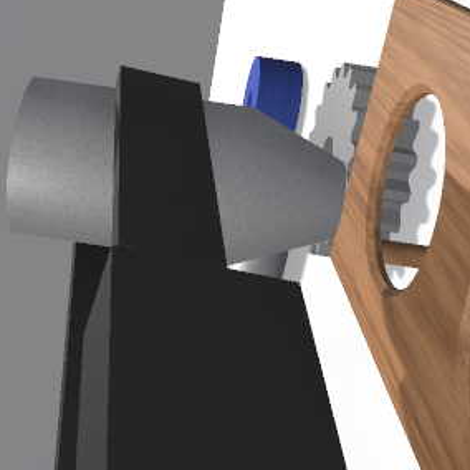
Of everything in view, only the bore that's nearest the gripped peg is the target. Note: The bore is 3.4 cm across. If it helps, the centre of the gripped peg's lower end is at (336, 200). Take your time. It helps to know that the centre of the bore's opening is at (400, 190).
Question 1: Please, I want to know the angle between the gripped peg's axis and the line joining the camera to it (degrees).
80
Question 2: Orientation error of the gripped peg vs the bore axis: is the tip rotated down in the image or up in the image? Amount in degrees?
0°
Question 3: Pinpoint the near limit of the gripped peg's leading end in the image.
(344, 201)
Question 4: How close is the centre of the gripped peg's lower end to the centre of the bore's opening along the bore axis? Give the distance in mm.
7.6 mm
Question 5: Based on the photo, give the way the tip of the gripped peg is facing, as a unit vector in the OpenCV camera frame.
[0.99, 0.15, -0.07]
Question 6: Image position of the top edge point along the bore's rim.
(416, 91)
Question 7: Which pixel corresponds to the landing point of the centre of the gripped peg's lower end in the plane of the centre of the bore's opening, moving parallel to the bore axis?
(377, 206)
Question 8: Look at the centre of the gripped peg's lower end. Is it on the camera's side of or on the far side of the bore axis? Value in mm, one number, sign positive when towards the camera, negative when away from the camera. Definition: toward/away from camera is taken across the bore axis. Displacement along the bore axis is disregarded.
-11.4
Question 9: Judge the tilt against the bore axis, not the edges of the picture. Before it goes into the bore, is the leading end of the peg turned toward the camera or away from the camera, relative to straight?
toward
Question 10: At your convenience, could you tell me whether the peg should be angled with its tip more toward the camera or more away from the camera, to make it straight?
Away
